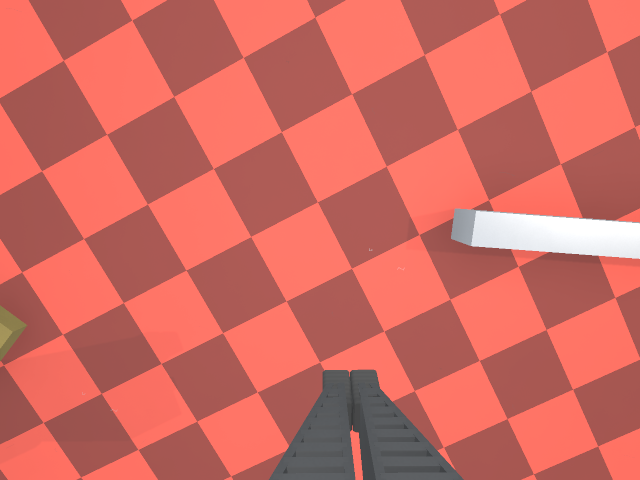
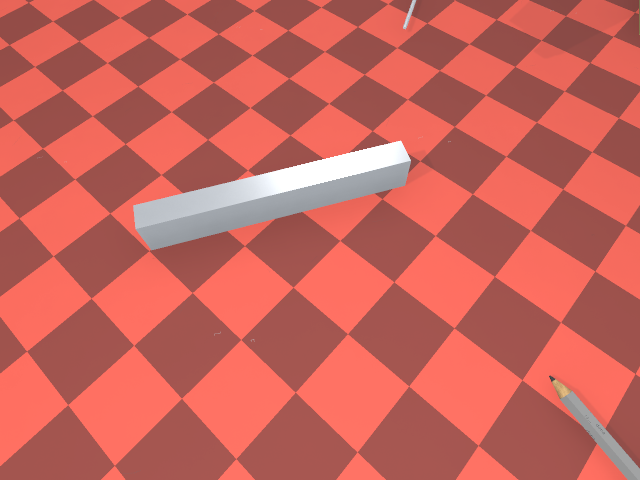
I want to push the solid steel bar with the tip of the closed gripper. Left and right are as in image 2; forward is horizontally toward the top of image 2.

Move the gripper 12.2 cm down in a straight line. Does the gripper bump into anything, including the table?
Yes.
